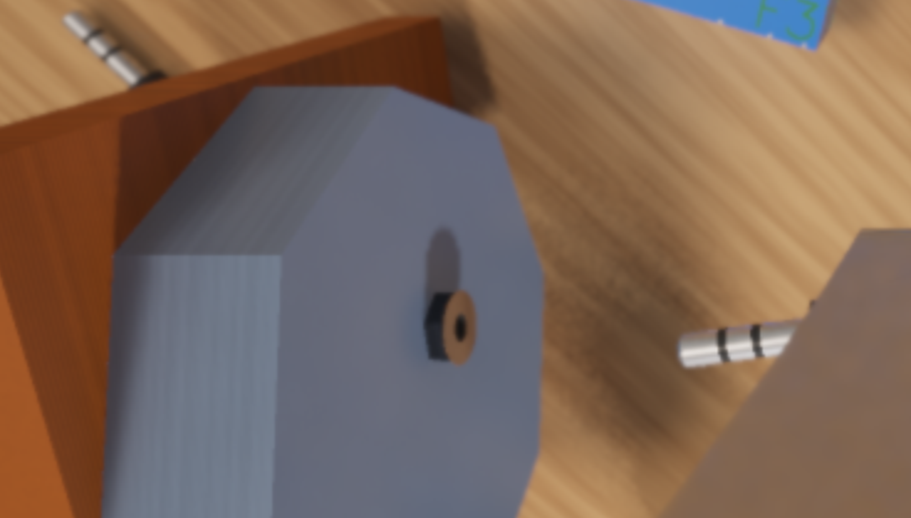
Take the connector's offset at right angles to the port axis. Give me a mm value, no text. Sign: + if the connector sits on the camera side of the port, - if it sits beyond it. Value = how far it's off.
25.8
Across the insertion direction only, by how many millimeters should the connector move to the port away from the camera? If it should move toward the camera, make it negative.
+25.8 mm
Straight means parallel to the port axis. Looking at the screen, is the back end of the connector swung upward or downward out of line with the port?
upward
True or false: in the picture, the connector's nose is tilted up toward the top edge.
False
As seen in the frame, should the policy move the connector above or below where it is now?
Above
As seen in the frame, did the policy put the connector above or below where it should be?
Below
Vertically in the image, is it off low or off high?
Low
